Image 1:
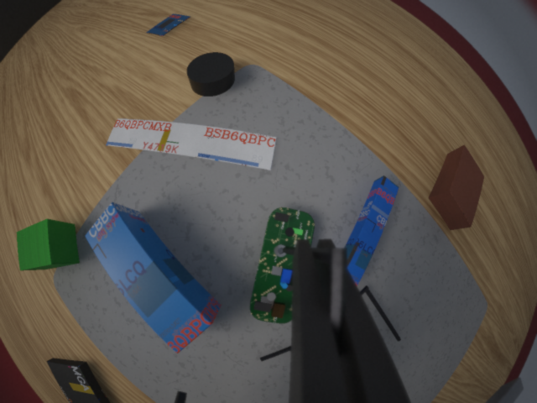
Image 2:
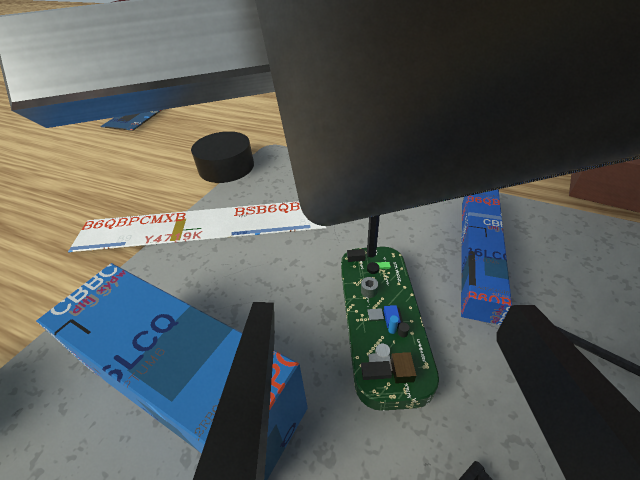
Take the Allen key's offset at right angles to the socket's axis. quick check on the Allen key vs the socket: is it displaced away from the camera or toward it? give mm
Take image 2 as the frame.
away from the camera, 0.9 mm

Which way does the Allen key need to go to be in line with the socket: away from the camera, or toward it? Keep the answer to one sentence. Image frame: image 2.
It needs to go toward the camera.

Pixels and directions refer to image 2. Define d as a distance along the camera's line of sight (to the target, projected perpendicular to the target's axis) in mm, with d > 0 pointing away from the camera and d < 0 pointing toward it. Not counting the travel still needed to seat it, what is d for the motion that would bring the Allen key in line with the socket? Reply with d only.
-0.9
